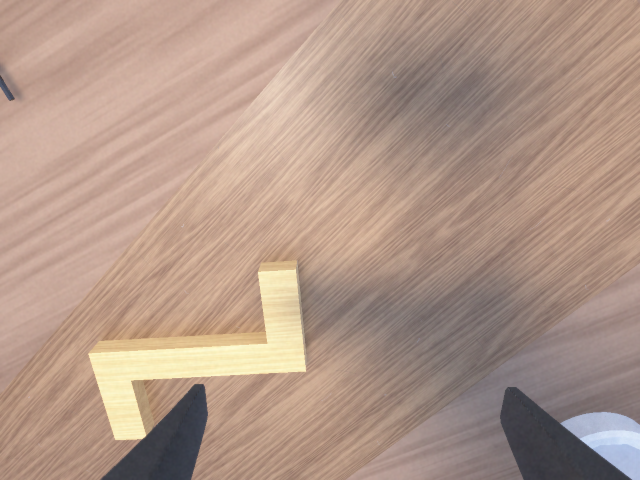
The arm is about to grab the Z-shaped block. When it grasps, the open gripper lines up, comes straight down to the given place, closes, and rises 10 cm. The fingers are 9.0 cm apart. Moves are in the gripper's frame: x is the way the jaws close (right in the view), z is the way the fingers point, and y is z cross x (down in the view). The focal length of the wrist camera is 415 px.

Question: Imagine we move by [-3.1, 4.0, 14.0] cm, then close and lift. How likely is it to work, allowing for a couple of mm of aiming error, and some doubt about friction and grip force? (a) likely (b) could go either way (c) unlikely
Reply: a

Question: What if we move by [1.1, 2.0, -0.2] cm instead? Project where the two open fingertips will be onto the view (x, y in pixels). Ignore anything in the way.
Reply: [243, 456] and [529, 459]

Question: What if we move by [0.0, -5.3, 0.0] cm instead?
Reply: [188, 236] and [535, 238]

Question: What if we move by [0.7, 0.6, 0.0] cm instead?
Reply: [231, 414] and [522, 417]

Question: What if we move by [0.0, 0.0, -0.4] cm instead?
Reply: [202, 410] and [508, 414]
